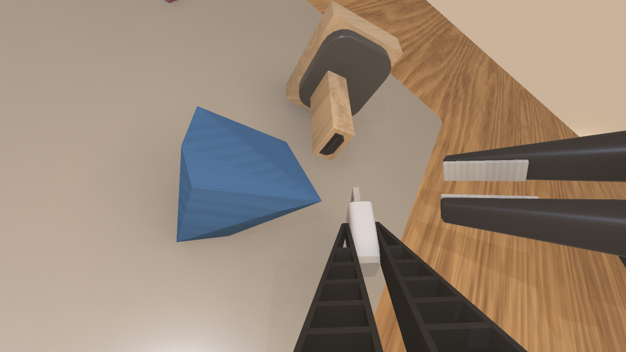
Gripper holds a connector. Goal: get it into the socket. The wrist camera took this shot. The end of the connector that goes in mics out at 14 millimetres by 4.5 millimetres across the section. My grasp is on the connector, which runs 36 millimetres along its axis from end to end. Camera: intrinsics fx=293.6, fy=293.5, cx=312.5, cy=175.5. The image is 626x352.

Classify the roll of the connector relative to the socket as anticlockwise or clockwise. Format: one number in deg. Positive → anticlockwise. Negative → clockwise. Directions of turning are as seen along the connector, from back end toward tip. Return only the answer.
30
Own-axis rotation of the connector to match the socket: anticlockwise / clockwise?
Clockwise
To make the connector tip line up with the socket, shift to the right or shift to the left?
Left
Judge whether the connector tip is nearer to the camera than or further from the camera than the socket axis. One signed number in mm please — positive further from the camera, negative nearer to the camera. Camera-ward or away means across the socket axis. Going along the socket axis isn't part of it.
9.8
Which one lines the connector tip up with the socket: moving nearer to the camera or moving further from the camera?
Nearer
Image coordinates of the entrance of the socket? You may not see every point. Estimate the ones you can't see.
(332, 145)
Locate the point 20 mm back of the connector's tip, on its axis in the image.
(361, 233)
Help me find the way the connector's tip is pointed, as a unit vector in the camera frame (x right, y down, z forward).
[-0.03, -0.80, 0.60]
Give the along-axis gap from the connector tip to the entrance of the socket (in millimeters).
24.3
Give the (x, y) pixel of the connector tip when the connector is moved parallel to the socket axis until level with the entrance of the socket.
(350, 155)
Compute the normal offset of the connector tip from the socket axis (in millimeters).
13.0
